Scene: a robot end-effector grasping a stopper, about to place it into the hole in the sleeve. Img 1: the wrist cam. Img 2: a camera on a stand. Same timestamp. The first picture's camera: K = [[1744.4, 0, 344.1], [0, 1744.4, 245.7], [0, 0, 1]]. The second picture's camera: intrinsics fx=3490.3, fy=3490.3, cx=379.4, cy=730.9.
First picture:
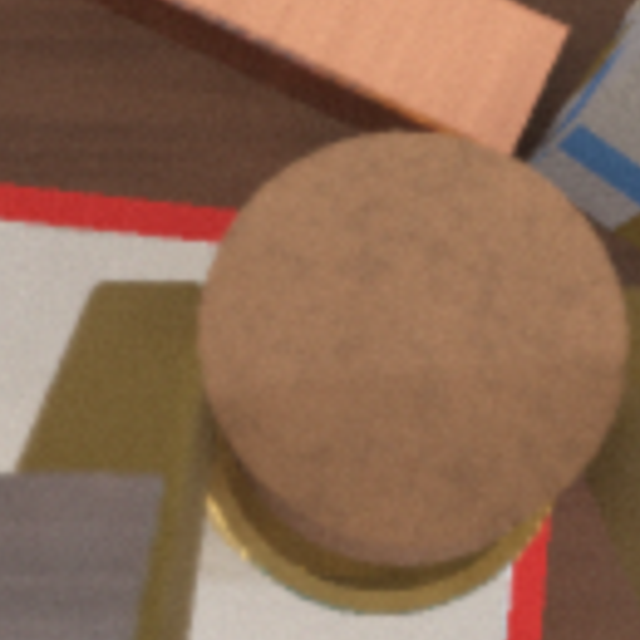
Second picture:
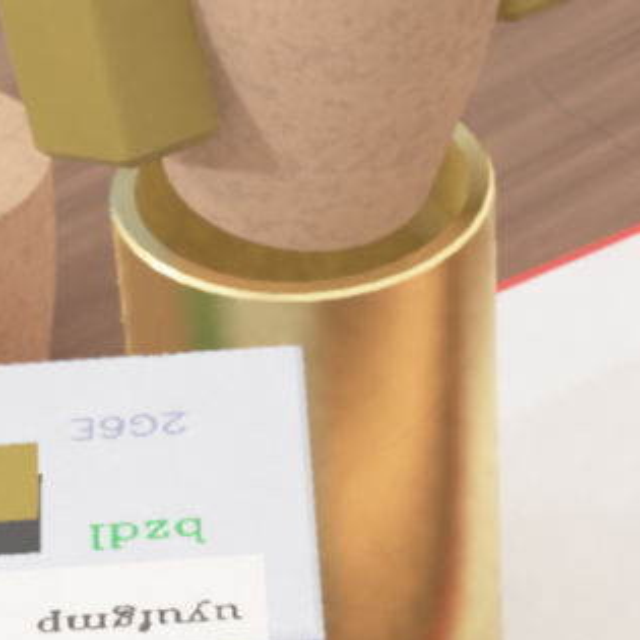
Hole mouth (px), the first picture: x=383, y=422
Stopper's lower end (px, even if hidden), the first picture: x=389, y=423
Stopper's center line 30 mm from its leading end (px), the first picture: x=412, y=335
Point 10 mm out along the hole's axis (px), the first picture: x=397, y=417
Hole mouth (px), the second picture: x=301, y=182
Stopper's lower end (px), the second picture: x=296, y=159
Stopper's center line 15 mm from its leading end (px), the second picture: x=315, y=29
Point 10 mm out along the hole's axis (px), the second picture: x=295, y=90
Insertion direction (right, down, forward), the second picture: [0.04, 0.73, 0.69]
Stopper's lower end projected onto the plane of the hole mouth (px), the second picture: x=298, y=182
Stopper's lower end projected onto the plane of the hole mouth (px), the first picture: x=385, y=424

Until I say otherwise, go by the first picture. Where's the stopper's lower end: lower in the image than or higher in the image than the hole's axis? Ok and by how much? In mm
Lower, 0.2 mm

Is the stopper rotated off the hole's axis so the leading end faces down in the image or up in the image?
Down

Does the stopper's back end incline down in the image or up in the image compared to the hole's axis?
Up
